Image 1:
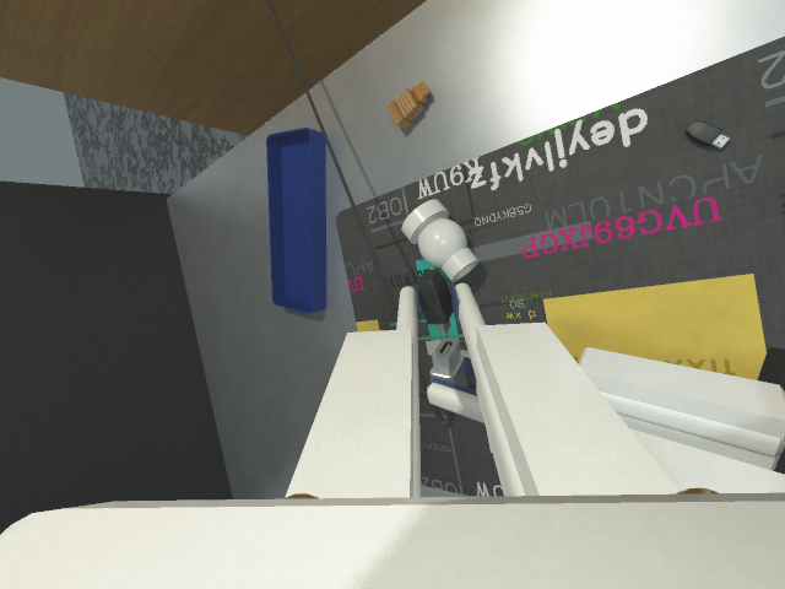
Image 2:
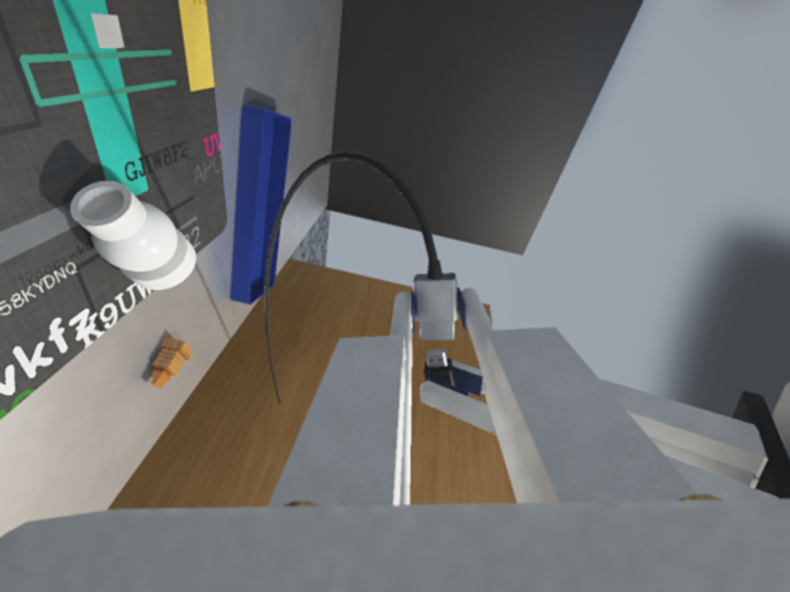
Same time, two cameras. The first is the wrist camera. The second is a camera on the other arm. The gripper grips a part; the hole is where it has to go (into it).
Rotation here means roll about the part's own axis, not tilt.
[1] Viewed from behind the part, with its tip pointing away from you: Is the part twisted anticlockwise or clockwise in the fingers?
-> clockwise
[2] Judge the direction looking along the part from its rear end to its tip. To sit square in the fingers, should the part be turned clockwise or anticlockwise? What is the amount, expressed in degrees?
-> 24° anticlockwise
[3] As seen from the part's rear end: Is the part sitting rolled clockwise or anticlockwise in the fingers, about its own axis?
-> clockwise
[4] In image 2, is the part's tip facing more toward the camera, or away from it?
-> toward
